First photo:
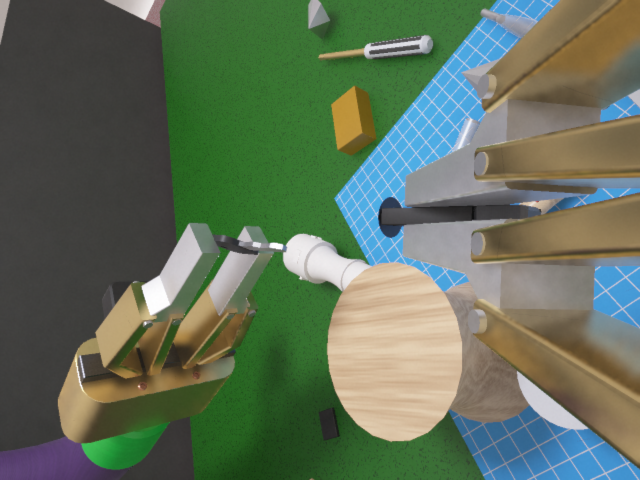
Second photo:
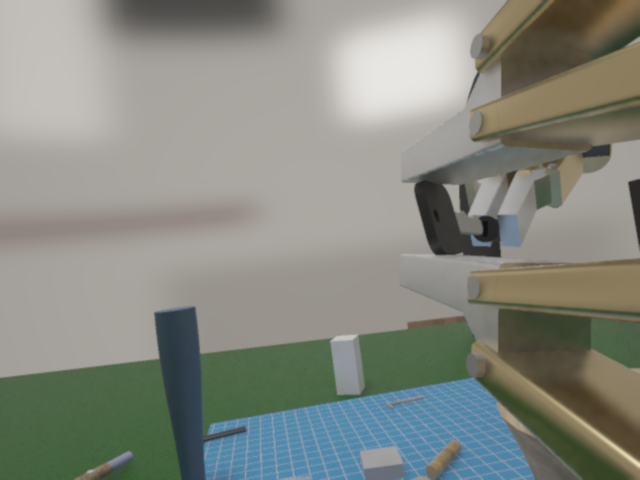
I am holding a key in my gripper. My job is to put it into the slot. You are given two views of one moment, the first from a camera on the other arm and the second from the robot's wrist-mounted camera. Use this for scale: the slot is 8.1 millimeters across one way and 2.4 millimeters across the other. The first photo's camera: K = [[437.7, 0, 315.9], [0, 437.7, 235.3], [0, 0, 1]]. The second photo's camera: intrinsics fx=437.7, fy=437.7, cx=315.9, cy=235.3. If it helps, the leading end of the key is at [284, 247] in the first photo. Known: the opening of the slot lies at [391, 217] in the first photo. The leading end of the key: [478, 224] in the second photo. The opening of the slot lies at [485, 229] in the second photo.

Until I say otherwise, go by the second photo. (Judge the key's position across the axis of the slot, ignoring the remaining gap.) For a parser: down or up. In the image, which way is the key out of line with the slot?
down

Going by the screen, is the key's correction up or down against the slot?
The correction is up on the screen.

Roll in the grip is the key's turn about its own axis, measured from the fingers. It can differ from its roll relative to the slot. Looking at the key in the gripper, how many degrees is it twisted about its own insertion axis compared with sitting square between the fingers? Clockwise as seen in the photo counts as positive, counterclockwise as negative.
-17°

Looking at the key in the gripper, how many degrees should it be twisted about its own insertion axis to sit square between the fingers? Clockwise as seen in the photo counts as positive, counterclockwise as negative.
17°

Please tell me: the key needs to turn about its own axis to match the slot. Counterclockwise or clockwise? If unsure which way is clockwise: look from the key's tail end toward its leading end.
Clockwise

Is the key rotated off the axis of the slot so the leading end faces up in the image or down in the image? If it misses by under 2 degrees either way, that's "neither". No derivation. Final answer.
neither
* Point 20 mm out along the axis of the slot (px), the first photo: [347, 217]
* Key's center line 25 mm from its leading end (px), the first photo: [251, 245]
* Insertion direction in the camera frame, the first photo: [0.68, 0.02, -0.73]
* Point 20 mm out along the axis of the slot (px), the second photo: [473, 227]
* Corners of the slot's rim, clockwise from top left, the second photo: [483, 221], [487, 221], [487, 237], [482, 236]
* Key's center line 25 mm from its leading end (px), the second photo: [457, 221]
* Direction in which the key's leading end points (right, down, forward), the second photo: [0.58, 0.03, 0.81]
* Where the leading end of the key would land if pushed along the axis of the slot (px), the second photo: [512, 230]
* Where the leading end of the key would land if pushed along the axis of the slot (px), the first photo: [391, 255]
